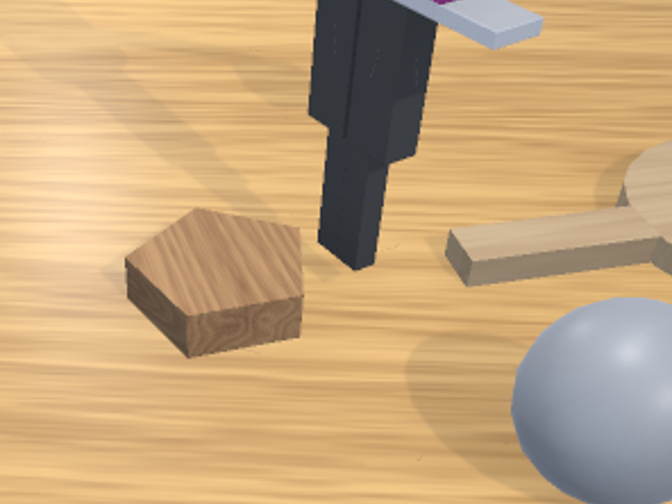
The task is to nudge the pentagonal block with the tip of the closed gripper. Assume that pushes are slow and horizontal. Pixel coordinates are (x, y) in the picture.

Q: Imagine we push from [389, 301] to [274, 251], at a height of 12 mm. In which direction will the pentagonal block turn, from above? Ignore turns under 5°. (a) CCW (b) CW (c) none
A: a
